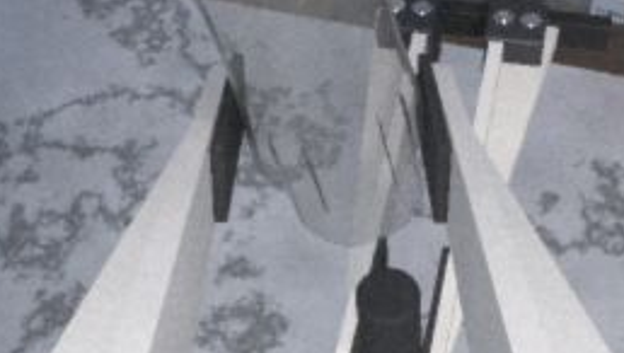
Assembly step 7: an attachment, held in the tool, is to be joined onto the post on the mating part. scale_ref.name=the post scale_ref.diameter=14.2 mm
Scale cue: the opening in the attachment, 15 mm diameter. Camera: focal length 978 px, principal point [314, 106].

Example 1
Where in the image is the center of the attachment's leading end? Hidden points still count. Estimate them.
[358, 189]
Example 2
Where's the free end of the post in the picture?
[387, 293]
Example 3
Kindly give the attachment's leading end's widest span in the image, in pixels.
132 px
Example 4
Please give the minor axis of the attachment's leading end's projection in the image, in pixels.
104 px
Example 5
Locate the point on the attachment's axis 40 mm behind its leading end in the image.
[311, 46]
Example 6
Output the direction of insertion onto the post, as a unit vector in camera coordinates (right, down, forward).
[0.09, 0.66, 0.74]
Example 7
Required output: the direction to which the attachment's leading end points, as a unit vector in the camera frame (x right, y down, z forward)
[0.23, 0.65, 0.73]
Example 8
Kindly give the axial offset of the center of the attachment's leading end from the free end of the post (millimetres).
33 mm
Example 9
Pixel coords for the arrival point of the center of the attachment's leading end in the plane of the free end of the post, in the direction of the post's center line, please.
[367, 279]
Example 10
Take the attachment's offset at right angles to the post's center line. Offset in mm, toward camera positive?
-4 mm
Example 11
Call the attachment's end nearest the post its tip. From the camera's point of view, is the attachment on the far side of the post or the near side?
The far side
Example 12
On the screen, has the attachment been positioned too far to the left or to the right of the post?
It has been positioned too far to the left.
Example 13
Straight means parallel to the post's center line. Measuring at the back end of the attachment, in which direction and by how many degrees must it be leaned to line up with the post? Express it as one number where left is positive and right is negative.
-8.1°
